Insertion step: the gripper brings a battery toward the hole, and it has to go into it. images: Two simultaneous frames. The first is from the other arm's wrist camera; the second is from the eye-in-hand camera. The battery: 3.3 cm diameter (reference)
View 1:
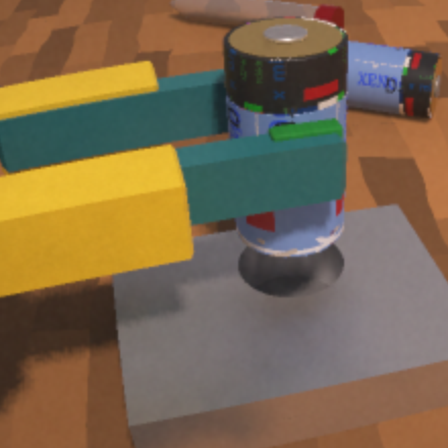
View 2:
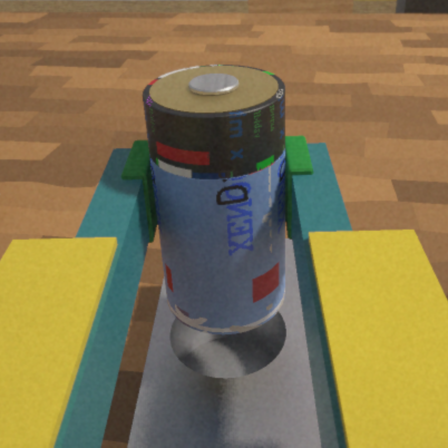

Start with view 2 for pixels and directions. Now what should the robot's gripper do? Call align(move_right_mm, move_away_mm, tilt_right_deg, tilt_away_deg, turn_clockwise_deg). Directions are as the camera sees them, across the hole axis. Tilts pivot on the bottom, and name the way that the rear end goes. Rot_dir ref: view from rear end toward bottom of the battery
align(0.0, 0.0, 0, 0, 0)
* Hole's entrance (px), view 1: (290, 262)
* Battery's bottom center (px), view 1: (290, 224)
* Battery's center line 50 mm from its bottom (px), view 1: (286, 74)
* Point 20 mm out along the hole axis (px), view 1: (289, 210)
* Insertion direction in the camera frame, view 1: [-0.03, 0.76, 0.65]
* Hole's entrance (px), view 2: (228, 330)
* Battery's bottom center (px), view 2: (226, 291)
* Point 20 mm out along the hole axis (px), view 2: (225, 276)
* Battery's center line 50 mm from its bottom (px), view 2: (216, 129)
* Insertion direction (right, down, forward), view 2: [0.03, 0.89, 0.45]
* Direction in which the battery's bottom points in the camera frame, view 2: [0.04, 0.89, 0.45]
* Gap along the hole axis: 15 mm
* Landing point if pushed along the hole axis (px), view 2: (228, 330)
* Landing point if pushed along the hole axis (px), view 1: (291, 262)
